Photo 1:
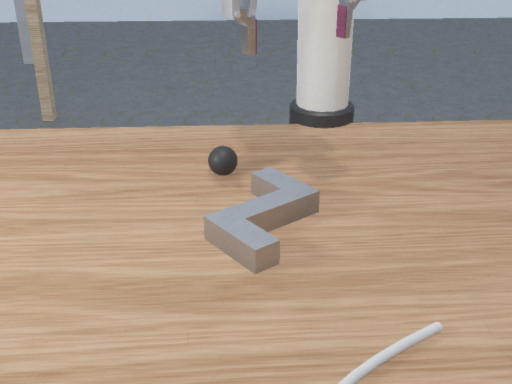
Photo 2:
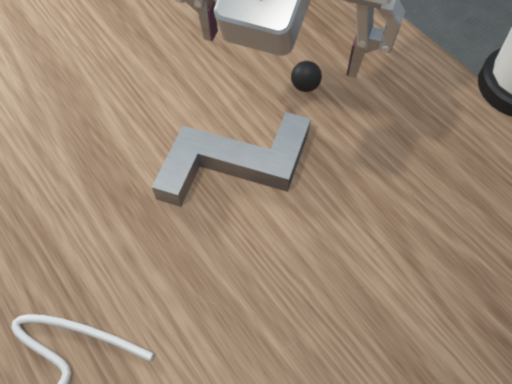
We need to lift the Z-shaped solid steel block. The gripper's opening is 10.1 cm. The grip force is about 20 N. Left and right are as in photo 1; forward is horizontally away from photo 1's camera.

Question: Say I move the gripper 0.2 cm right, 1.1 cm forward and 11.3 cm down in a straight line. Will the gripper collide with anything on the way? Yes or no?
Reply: No
